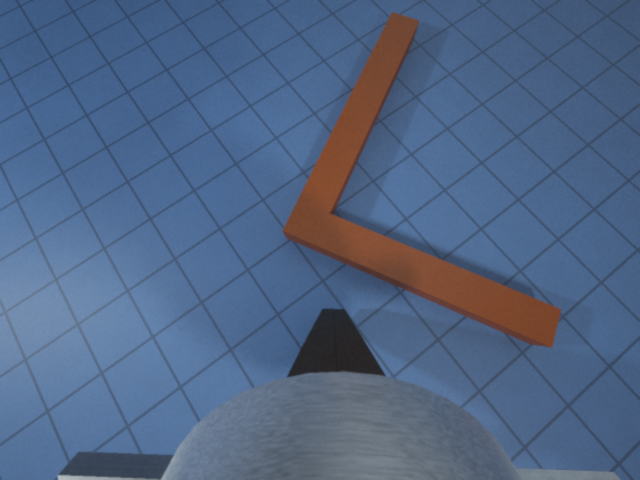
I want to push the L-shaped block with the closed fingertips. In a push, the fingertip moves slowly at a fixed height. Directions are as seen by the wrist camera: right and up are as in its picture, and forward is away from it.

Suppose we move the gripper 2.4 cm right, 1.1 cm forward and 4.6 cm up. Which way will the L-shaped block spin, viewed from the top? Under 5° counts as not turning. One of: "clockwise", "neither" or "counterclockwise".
neither

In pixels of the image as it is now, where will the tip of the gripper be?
[378, 224]
